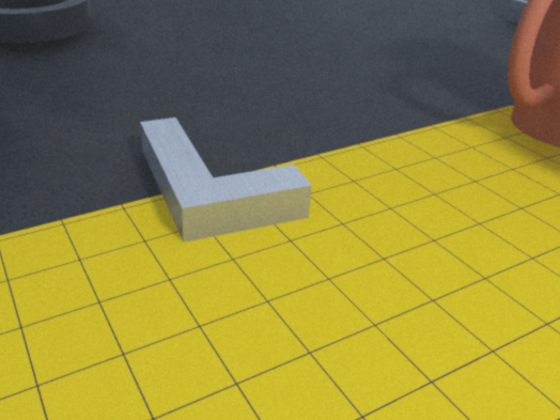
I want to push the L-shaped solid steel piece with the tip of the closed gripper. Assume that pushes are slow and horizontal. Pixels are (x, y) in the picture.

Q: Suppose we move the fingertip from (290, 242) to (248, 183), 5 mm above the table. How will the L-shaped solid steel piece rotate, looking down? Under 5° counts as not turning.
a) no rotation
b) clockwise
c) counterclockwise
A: c
